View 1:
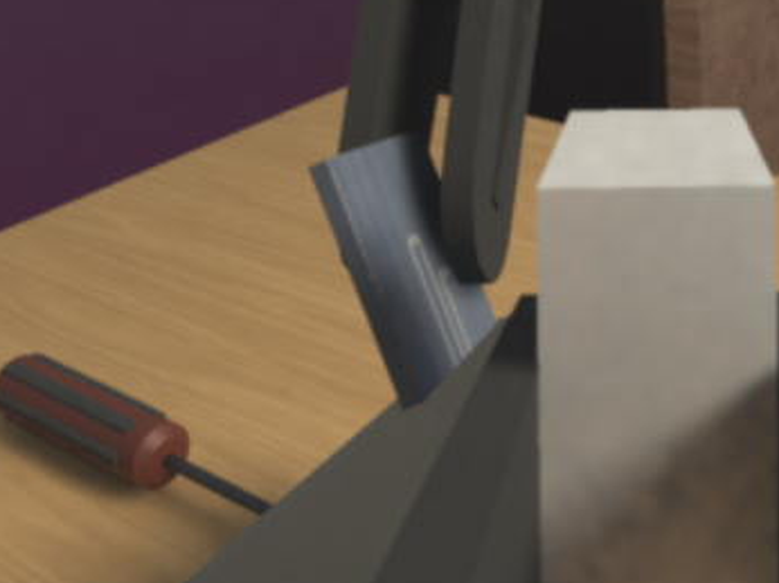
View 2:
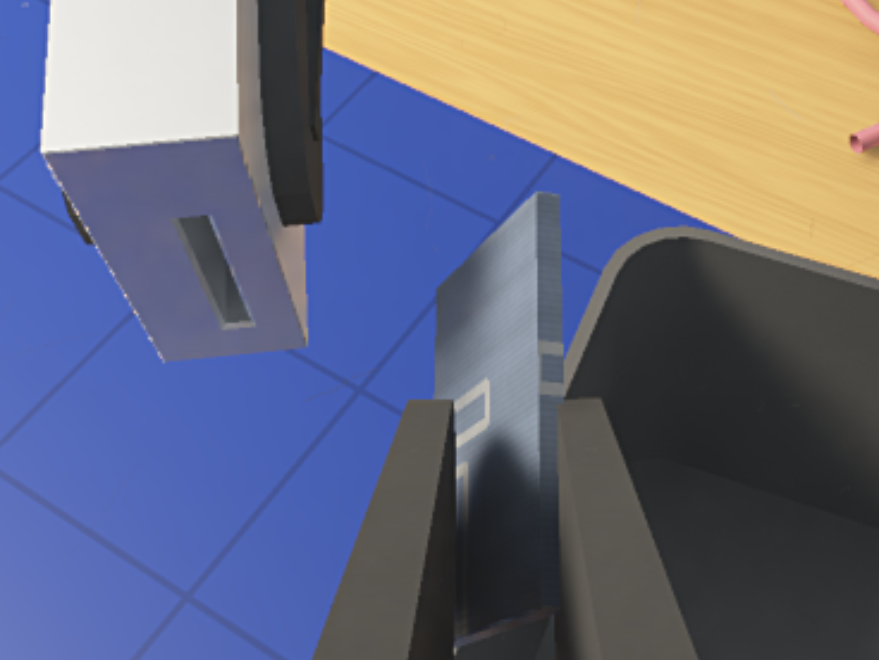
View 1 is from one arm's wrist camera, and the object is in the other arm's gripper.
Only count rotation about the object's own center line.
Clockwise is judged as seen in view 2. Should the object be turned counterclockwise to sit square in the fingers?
Yes
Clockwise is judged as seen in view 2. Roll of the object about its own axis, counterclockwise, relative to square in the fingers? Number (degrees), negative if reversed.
-22
